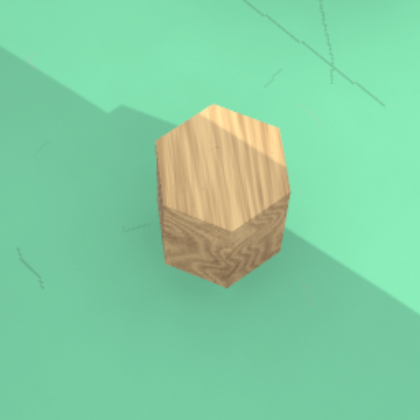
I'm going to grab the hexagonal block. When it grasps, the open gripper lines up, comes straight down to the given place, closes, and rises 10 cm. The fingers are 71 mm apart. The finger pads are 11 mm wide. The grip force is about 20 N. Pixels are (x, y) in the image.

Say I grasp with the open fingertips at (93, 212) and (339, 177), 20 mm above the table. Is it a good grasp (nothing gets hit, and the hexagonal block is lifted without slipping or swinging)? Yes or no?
Yes
